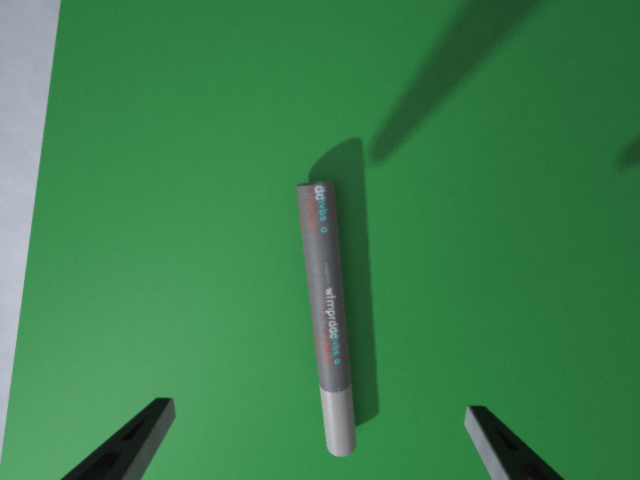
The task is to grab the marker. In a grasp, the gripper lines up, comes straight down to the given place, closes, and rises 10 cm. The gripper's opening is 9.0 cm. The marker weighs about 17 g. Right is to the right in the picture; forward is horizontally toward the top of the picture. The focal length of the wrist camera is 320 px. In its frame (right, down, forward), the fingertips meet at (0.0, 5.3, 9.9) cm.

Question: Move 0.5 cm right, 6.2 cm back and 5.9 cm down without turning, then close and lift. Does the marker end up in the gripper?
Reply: Yes

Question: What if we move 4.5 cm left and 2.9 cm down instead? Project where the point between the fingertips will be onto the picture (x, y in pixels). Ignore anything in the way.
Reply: (209, 352)

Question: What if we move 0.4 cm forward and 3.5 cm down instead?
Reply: (320, 336)

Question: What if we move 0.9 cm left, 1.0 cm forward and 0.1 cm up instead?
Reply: (290, 384)

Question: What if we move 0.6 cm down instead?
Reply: (319, 396)

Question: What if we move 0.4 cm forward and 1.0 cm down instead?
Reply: (320, 378)

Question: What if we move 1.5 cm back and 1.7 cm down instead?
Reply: (320, 409)
